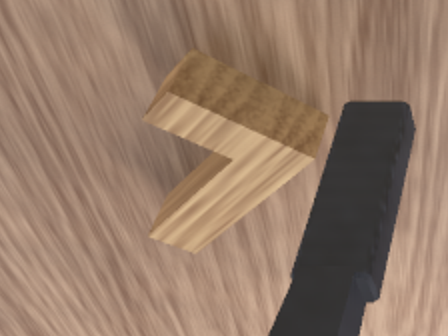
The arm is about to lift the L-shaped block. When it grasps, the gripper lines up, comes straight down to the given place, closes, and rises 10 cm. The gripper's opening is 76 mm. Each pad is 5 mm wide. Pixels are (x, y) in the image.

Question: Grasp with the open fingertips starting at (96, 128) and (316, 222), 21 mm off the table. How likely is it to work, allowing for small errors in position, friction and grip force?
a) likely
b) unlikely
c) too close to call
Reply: b
